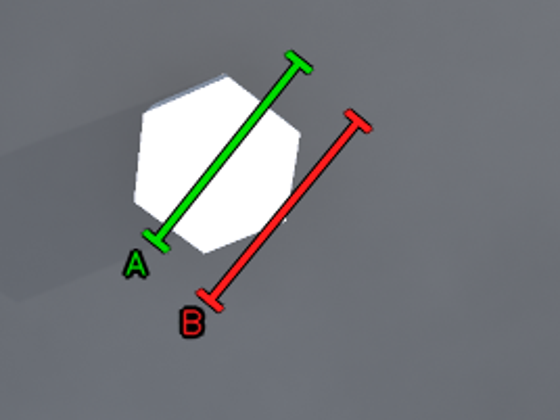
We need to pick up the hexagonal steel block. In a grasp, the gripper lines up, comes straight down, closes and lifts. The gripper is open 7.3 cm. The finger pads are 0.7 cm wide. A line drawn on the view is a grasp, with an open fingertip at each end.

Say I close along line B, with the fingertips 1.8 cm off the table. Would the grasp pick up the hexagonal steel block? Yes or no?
No
